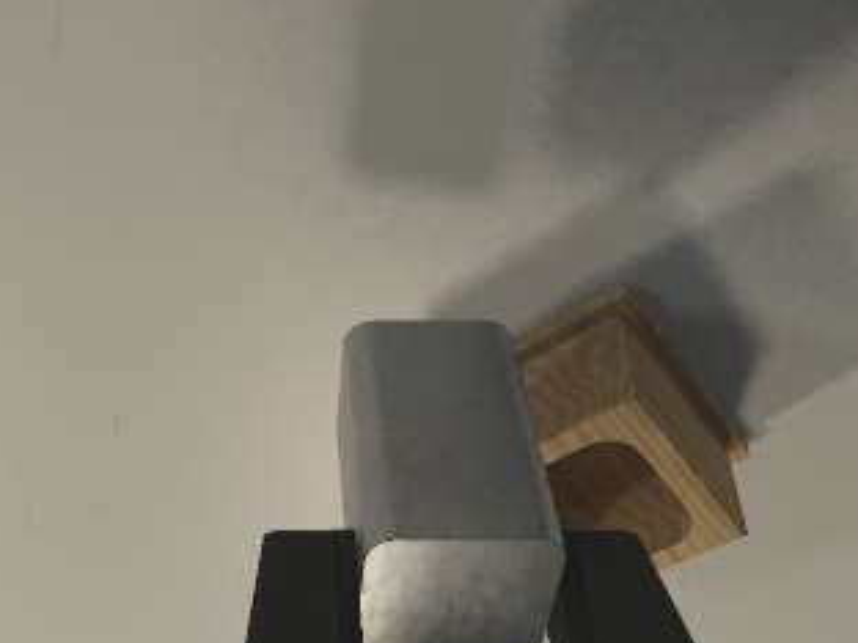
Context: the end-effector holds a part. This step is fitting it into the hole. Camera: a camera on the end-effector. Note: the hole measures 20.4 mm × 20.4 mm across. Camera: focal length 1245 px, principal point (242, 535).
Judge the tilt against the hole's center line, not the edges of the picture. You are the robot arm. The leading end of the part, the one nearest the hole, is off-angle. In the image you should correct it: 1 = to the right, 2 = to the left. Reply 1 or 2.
1
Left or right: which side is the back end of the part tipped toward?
Right
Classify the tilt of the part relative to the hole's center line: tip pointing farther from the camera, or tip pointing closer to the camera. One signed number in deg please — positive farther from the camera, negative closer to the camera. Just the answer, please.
0
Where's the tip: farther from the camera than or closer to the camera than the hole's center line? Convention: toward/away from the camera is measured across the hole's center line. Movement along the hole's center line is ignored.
Closer
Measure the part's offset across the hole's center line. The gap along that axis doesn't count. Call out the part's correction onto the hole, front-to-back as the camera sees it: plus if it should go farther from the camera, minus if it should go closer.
+25.1 mm
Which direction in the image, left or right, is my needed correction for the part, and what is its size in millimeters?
Right, 16.5 mm
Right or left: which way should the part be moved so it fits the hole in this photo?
right
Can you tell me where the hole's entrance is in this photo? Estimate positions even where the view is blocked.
(584, 518)
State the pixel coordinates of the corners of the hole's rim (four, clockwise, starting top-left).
(463, 504), (621, 428), (706, 532), (553, 595)
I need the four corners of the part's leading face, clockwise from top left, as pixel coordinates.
(344, 319), (517, 319), (492, 447), (334, 447)
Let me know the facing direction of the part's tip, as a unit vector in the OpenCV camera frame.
[0.00, -0.72, 0.69]
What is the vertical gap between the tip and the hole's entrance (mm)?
2.7 mm
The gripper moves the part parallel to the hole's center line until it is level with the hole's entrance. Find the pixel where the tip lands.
(421, 370)
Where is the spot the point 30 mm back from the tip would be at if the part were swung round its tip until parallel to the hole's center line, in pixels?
(424, 607)
